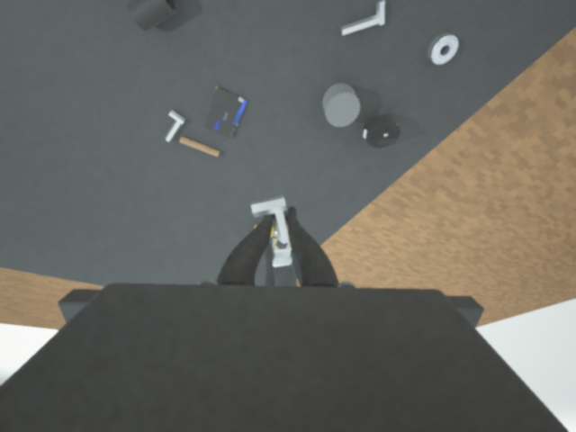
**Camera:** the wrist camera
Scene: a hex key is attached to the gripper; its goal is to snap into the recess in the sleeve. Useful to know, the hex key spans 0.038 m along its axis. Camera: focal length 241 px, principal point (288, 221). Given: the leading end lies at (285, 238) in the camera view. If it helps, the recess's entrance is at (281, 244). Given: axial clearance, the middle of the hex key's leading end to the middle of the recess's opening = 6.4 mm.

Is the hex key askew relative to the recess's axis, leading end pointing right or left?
right

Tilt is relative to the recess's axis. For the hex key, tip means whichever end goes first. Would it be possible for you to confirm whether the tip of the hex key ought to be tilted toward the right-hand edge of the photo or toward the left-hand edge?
It ought to be tilted toward the left-hand edge.

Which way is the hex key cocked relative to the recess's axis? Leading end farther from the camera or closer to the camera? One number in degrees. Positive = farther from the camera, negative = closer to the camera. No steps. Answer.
-3

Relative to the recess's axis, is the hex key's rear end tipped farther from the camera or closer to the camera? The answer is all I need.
farther
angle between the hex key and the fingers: 56°
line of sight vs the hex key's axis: 29°
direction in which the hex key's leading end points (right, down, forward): [0.09, 0.54, 0.84]
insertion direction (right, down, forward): [-0.05, 0.49, 0.87]
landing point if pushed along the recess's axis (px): (284, 243)
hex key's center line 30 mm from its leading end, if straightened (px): (287, 212)
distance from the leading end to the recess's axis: 1.9 mm
